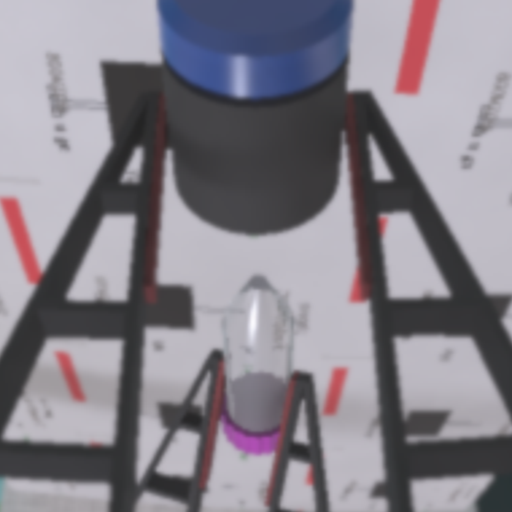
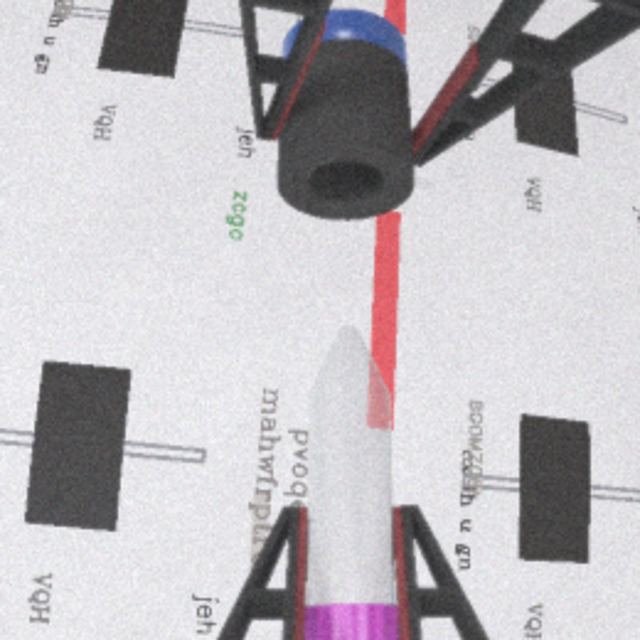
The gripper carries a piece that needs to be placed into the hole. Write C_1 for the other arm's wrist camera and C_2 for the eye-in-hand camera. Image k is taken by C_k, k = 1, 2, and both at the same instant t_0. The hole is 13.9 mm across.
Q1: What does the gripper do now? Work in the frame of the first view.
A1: It's lined up and straight, so guide it straight in.
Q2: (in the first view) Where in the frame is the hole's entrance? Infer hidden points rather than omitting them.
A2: (256,170)
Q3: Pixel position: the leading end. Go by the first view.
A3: (258,282)
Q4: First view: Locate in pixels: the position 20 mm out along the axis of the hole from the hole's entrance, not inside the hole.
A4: (257,250)
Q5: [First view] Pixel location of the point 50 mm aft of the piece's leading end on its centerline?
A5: (259,412)
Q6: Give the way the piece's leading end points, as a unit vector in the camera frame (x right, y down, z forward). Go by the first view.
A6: [0.01, -0.77, -0.64]
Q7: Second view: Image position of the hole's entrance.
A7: (345,185)
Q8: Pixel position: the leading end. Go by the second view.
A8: (348,330)
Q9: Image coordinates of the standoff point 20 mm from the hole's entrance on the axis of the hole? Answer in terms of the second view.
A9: (347,281)
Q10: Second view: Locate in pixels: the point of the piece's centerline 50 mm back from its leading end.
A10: (352,634)
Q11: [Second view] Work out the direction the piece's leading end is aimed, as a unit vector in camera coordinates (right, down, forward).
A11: [-0.01, -0.96, 0.28]
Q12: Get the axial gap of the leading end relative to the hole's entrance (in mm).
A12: 29.2 mm
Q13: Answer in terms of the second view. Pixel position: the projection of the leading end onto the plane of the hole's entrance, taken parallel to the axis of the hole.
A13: (346,184)
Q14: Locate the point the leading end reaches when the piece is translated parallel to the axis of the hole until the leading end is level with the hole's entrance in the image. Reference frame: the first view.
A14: (256,171)
